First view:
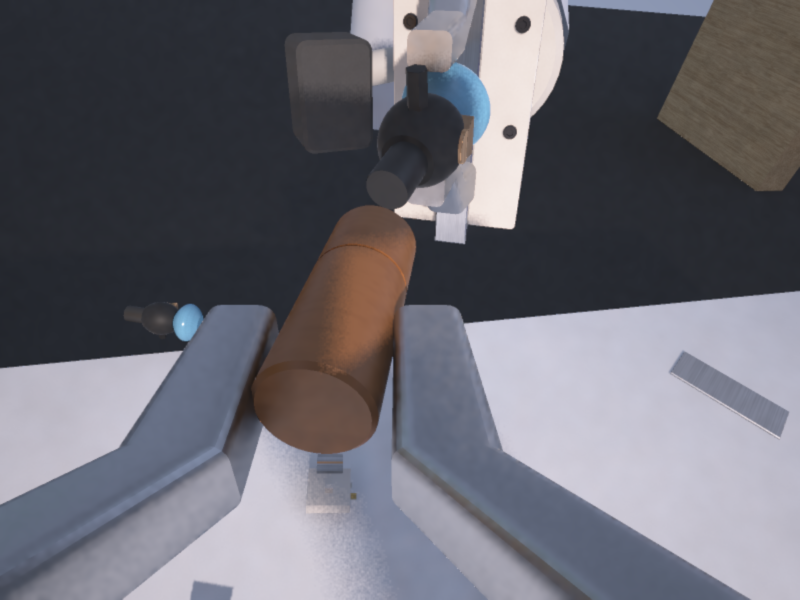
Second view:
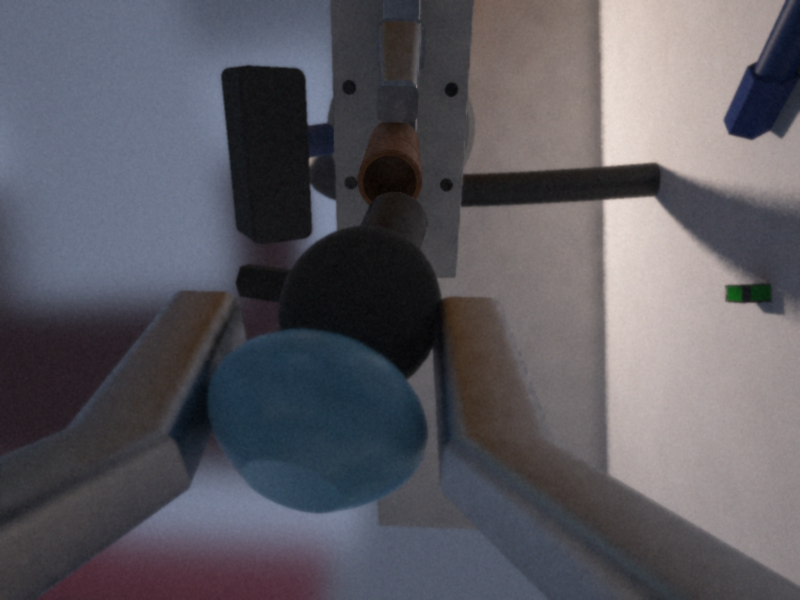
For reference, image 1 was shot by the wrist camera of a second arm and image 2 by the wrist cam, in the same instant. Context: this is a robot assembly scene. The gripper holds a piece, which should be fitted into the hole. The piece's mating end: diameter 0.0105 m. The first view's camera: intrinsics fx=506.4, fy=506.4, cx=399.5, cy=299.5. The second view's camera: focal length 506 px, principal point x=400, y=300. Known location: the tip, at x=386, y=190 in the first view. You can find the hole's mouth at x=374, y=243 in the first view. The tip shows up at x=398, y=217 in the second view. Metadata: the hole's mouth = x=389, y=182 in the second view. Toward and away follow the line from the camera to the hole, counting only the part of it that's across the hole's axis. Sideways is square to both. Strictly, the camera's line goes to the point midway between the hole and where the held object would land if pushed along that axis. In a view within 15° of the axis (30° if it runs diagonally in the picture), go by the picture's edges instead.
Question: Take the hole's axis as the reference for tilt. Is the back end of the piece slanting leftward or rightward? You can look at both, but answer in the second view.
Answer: It slants leftward.
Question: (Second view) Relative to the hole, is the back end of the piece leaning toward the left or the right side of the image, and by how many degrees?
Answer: Toward the left side, 10.4 degrees
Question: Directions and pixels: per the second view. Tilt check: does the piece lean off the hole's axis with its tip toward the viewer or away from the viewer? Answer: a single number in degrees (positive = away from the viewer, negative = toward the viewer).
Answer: -15.7
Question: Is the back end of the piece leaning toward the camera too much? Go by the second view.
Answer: No
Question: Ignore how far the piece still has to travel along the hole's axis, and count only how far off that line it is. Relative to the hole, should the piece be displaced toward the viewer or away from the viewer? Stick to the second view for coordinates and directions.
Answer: Away from the viewer
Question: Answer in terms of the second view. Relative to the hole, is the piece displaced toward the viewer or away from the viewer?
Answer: Toward the viewer
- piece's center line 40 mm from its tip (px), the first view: x=443, y=110
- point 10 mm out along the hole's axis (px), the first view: x=383, y=218
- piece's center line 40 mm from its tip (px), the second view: x=321, y=413
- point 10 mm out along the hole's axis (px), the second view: x=388, y=196
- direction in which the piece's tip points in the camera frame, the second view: [0.22, -0.67, 0.70]
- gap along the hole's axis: 2.90 cm
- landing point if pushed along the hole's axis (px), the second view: x=400, y=172
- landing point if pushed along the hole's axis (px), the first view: x=361, y=254
